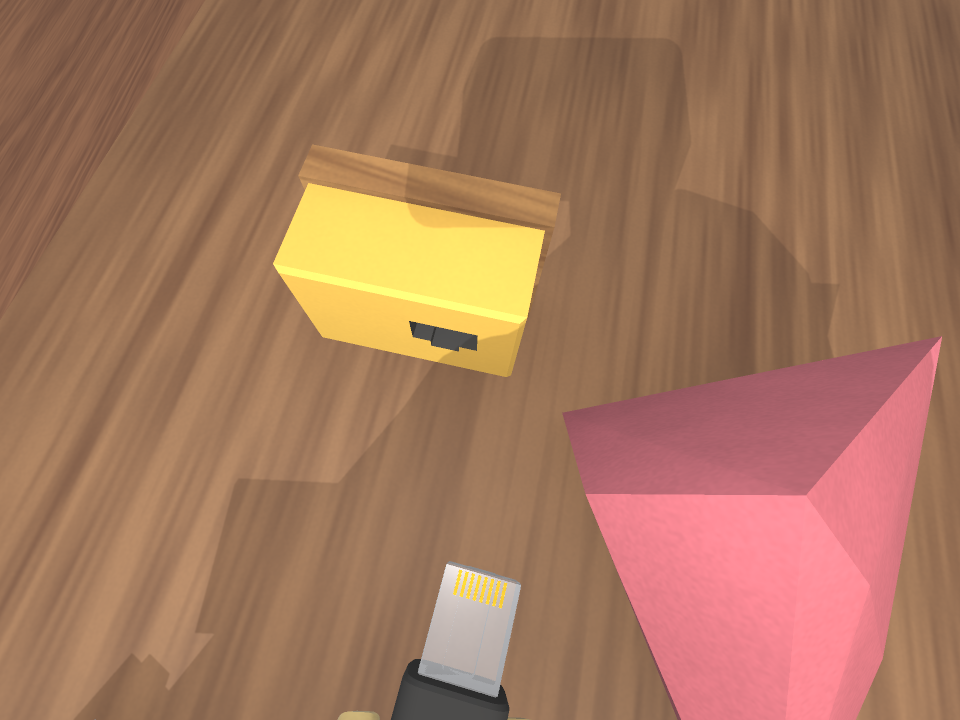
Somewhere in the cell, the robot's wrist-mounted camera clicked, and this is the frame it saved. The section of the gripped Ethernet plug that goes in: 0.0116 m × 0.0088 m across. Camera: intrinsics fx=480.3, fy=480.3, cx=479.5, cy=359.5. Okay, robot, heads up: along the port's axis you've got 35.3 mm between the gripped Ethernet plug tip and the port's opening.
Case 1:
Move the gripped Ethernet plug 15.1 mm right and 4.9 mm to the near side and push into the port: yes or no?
No. That move goes the wrong way. Swing the gripped Ethernet plug's tail end 2° right, pivoting on its tip. Shift the gripped Ethernet plug 15.1 mm left and 4.9 mm to the near side. Then slide it straight in.
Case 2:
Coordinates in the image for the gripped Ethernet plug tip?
(483, 571)
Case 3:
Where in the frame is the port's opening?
(443, 336)
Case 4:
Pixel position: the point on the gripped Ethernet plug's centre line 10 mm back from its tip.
(466, 642)
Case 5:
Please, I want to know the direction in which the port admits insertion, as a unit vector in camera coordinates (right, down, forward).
[0.21, -0.91, 0.36]
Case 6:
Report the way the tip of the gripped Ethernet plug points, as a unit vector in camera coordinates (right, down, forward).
[0.25, -0.90, 0.35]
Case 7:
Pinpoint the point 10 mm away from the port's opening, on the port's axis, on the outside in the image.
(429, 390)
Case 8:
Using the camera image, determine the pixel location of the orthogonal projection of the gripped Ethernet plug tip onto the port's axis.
(386, 550)
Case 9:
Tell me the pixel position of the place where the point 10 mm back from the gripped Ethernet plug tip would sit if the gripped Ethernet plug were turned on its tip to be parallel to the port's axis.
(469, 642)
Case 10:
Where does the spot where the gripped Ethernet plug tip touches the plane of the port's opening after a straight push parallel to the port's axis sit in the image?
(524, 365)
